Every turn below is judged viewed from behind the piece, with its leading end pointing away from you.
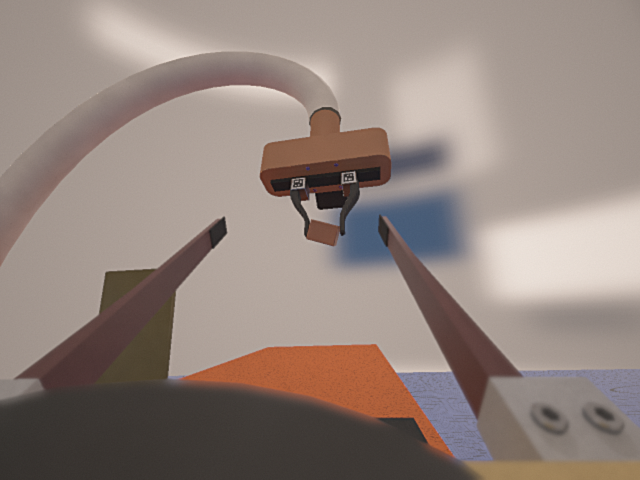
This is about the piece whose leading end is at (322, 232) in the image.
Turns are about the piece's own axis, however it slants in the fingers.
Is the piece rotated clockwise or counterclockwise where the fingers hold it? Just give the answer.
counterclockwise
